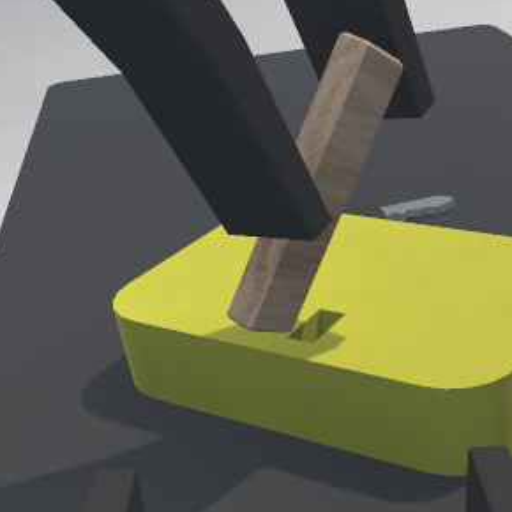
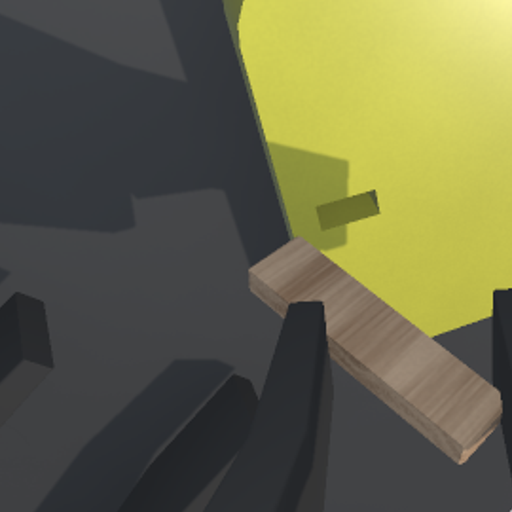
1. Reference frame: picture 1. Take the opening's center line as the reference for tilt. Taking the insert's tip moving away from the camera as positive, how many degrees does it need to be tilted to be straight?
13.0°
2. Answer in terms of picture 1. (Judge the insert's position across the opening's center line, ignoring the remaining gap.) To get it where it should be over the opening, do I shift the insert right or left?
right
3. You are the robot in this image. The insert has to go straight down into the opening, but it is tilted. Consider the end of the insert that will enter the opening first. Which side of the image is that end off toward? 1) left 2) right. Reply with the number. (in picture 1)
1
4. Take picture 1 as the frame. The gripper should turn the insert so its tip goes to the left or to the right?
So the tip goes to the right.
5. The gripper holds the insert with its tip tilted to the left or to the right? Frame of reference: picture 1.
The tip is tilted to the left.
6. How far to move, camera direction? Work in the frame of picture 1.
13 mm away from the camera.
